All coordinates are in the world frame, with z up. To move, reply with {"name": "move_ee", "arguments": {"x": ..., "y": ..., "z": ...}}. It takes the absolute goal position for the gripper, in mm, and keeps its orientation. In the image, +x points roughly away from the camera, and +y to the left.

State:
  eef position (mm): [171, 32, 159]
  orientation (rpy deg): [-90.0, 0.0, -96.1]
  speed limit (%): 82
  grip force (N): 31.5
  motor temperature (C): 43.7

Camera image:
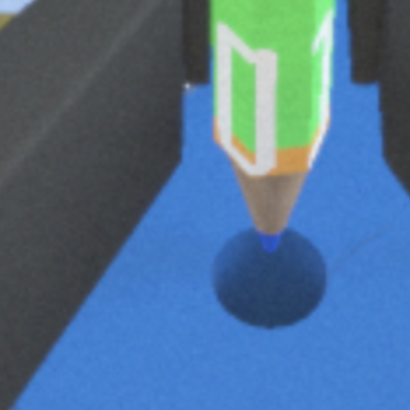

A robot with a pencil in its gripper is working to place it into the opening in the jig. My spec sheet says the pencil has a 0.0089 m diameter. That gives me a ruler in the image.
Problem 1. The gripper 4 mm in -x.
{"name": "move_ee", "arguments": {"x": 167, "y": 32, "z": 159}}
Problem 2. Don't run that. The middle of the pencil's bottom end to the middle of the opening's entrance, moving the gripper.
{"name": "move_ee", "arguments": {"x": 170, "y": 32, "z": 157}}
